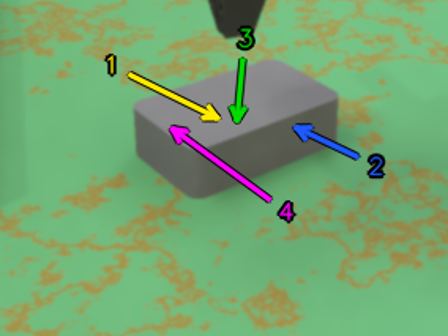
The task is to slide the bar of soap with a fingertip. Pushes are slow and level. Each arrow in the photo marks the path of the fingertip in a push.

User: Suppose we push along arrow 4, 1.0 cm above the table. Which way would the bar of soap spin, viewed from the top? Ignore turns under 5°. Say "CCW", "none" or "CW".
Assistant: CW
